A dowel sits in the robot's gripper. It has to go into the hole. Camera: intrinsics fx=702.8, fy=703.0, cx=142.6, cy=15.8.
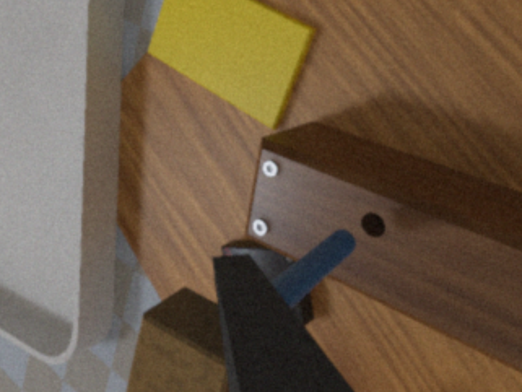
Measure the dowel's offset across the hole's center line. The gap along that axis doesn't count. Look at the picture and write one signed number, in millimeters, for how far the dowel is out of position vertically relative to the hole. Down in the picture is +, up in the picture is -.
+1.1 mm
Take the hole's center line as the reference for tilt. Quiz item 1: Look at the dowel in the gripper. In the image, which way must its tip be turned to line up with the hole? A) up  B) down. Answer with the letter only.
A
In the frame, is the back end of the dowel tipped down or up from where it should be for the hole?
up
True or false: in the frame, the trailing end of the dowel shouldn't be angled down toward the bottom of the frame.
False
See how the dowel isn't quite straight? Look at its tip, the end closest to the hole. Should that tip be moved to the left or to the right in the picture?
Right
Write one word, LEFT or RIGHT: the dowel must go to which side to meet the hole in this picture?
RIGHT
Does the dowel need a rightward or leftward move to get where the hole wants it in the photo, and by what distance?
Rightward, 1.9 mm
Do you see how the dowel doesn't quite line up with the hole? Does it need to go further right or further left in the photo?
It needs to go further right.
